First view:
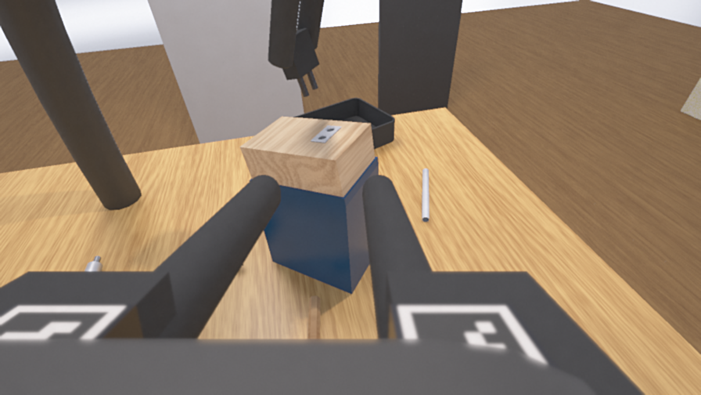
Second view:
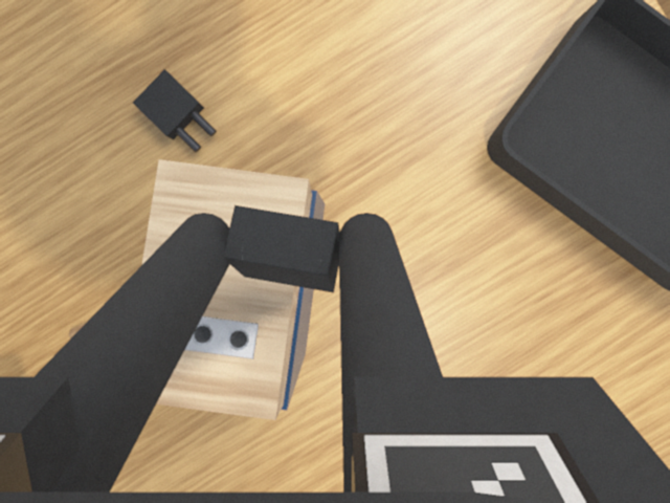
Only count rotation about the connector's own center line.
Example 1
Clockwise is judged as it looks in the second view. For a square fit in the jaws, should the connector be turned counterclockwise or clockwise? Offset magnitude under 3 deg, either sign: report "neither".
Counterclockwise

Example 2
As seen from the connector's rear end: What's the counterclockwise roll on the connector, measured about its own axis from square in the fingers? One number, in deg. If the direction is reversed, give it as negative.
-11
